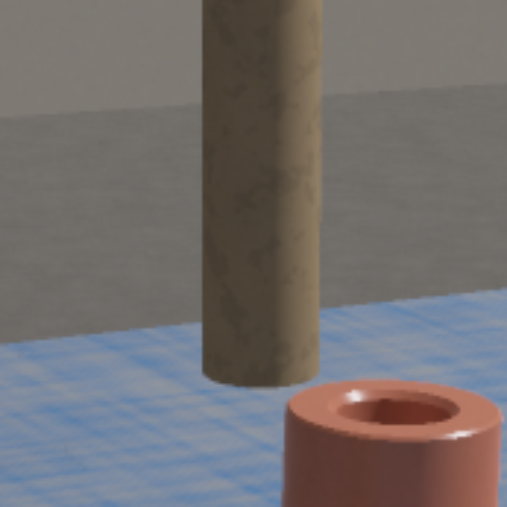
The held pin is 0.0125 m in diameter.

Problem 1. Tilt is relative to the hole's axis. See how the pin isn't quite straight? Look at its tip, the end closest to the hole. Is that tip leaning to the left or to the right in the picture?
Right

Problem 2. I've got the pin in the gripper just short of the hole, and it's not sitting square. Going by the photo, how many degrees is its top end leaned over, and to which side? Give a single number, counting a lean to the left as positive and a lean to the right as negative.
1.7°

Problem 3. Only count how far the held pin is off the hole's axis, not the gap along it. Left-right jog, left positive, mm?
-14.8 mm

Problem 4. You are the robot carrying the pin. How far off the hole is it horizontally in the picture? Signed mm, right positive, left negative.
-14.8 mm

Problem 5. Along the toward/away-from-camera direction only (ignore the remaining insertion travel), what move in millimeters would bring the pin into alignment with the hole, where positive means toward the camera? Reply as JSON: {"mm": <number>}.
{"mm": -10.5}

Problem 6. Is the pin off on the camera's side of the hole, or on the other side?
the camera's side

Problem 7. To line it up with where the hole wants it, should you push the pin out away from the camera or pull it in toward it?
Push out
